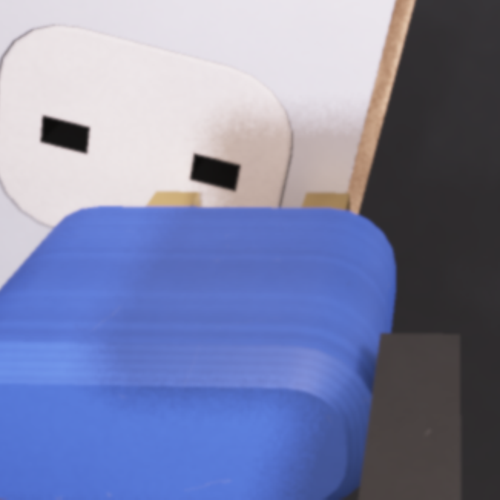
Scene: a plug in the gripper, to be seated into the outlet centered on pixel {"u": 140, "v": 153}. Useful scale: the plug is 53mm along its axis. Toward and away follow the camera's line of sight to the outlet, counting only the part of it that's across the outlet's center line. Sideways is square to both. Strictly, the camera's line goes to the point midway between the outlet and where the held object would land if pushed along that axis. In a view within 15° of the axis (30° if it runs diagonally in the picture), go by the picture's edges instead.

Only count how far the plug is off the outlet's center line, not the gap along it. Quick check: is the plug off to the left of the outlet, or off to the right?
It's off to the right.

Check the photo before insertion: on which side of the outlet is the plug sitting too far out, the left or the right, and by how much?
The right, 18 mm

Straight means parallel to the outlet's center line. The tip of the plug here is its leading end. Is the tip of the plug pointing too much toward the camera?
No

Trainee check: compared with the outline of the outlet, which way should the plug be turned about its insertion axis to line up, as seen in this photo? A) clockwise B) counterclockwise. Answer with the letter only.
A
